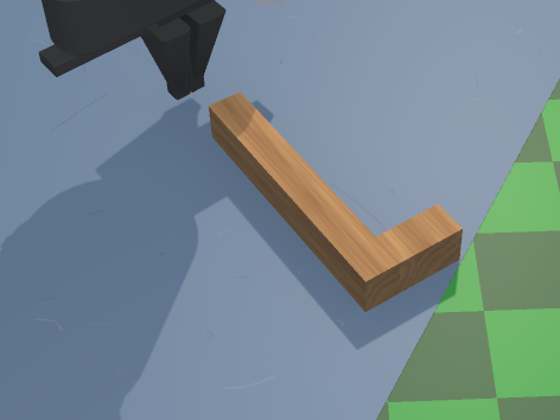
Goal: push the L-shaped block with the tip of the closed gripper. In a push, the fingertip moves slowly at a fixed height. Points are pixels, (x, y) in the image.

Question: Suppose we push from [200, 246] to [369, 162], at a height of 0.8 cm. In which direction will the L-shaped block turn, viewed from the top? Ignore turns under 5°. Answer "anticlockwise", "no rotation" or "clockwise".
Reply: clockwise
